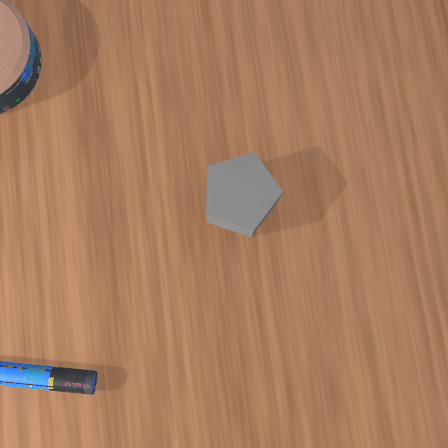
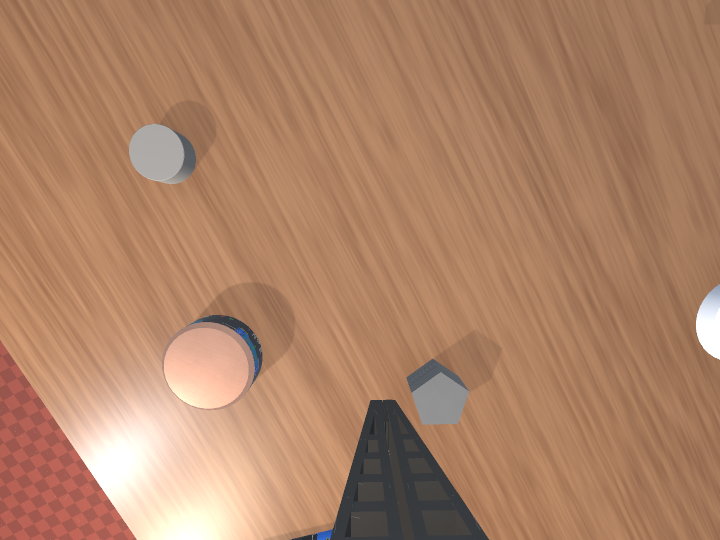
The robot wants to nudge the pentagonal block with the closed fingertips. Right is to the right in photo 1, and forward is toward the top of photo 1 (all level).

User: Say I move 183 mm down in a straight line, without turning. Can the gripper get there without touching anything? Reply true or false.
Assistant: true
